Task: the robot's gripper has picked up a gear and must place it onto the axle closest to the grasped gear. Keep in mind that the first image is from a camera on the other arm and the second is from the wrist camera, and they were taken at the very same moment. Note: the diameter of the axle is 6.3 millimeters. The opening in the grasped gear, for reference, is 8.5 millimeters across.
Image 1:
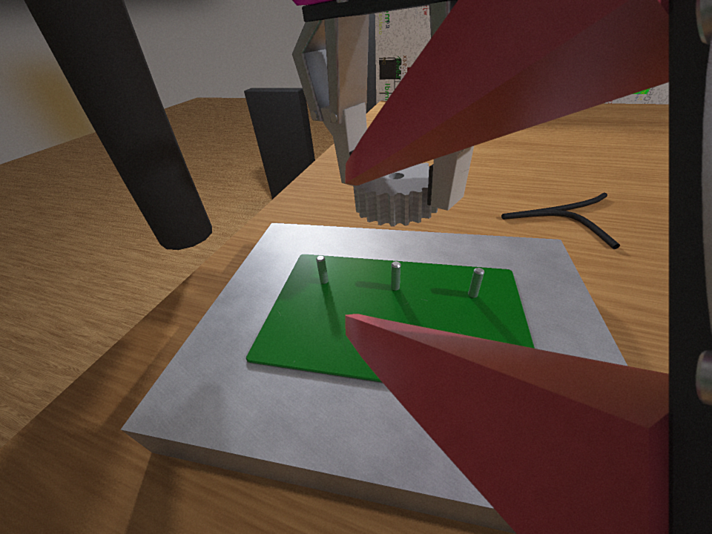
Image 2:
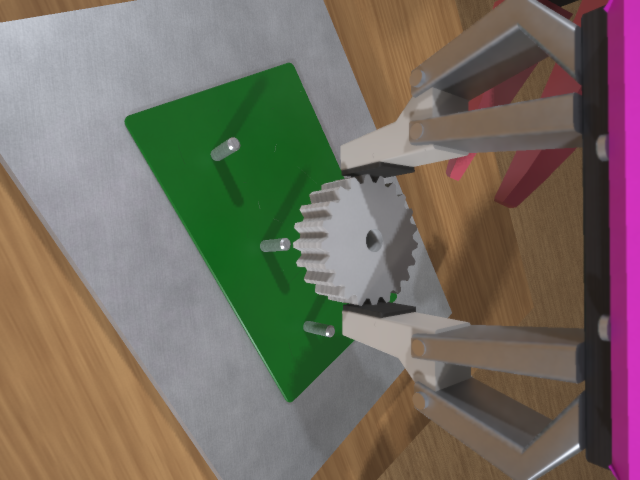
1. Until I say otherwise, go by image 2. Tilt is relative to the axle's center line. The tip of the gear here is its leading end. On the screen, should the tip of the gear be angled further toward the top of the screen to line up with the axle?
No
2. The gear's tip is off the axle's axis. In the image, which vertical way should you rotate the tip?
Down
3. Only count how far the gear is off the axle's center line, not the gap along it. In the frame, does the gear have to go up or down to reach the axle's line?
It has to go up in the frame.
